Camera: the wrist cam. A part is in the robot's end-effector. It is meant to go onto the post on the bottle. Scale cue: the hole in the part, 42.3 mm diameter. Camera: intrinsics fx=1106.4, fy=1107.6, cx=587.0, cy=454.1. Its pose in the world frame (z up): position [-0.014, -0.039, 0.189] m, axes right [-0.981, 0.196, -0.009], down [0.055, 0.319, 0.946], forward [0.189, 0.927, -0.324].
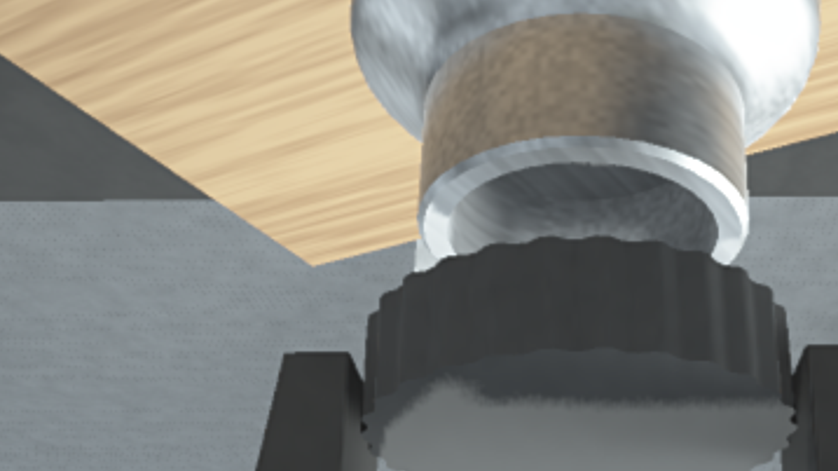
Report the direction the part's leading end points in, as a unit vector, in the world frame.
[0.03, 0.01, -1.00]

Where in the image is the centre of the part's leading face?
[577, 344]

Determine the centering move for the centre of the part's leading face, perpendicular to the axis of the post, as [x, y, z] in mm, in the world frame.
[1.0, 7.0, 0.0]

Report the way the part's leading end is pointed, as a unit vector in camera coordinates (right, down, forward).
[-0.02, -0.94, 0.34]

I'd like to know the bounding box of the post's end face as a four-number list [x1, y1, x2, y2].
[423, 147, 741, 309]

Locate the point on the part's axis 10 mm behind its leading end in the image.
[579, 428]

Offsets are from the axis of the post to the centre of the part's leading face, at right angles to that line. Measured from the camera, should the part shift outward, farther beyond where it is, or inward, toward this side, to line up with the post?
Outward

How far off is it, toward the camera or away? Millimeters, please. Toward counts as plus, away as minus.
+7.1 mm

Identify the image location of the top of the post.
[582, 239]

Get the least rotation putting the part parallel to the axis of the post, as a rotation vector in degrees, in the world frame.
[-1, 2, 0]

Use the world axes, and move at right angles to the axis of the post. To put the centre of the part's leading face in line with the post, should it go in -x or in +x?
+x

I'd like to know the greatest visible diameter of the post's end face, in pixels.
318 px

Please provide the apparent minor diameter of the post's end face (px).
162 px

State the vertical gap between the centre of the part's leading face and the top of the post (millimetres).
17.4 mm

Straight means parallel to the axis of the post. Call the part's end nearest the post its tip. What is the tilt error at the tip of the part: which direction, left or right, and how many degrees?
Left, 2°

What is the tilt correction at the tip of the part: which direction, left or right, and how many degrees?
Right, 2°

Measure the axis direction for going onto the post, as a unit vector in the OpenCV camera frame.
[0.01, -0.95, 0.32]

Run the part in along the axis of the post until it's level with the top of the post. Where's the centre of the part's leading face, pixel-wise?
[579, 208]

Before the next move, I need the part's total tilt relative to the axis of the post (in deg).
2 degrees
